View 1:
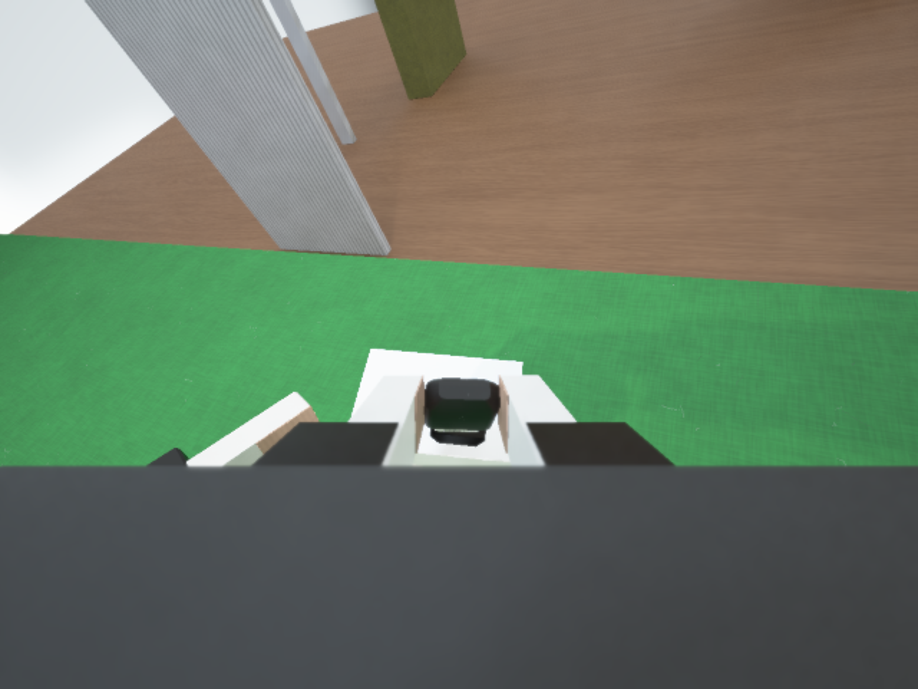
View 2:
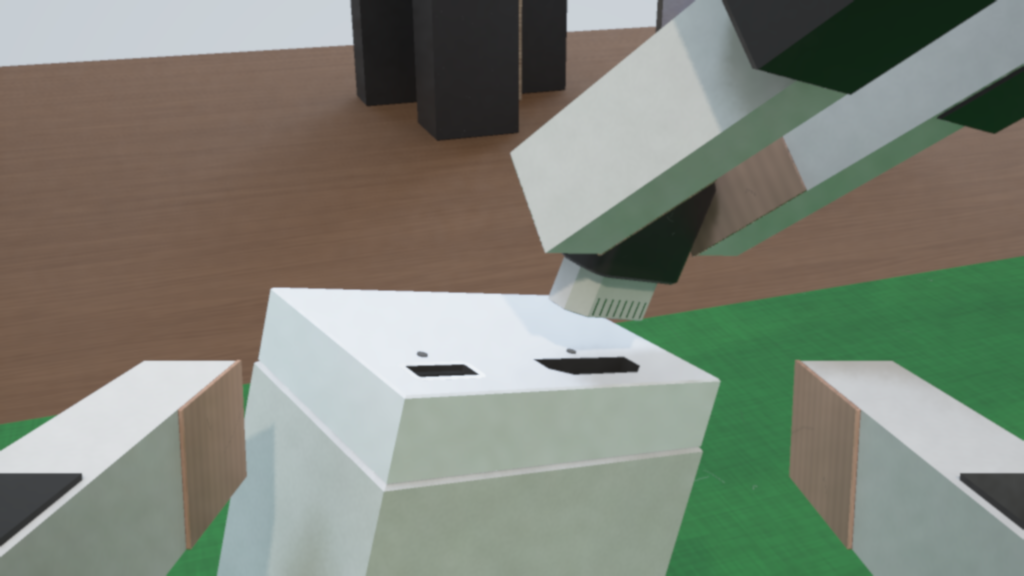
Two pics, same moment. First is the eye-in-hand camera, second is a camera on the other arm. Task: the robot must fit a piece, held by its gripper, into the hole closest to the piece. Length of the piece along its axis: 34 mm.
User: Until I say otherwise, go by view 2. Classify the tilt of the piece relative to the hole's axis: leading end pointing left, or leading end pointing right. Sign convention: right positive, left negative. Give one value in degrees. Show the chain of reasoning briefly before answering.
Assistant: Leading end at (601, 311)
10 mm back along its center line: (621, 262)
If it were straight, that would be at (615, 260)
The difference has a component of 6.6 px right
At about 5.39 px/mm, that's 6.6 / 5.39 = 1.2 mm
Its rear end leans asin(1.2 / 10) = 7° that way, so its leading end points left
Answer: -7
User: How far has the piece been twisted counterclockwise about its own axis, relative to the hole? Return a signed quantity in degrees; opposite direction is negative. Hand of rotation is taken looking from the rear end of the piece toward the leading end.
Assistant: 6
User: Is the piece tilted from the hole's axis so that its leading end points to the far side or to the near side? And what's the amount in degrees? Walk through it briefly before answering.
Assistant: If it were straight, the piece would be seen about 76° from end-on
It's seen about 76° from end-on
Its rear end leans 76 - 76 = 0°
Answer: 0 degrees
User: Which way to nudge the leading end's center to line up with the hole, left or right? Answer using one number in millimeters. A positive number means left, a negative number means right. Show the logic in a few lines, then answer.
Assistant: Leading end at (601, 311), hole at (593, 365)
Gap along the axis ≈ 10.7 mm
Pushed straight in, it lands at (587, 363)
Its miss has a component of 5.7 px left
Scale that way ≈ 5.25 px/mm
Offset = 5.7 / 5.25 = 1.1 mm
Answer: -1.1
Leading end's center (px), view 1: (456, 423)
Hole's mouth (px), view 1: (457, 436)
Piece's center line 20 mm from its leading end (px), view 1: (460, 404)
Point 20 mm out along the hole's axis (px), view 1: (457, 415)
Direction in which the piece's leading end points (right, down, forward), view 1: [-0.08, 0.51, 0.86]
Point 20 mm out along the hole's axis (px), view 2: (619, 266)
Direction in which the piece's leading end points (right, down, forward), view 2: [-0.34, 0.91, 0.25]
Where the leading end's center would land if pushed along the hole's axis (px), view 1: (456, 433)
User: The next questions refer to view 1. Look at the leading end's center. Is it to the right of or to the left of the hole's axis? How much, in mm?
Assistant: 0.4 mm left
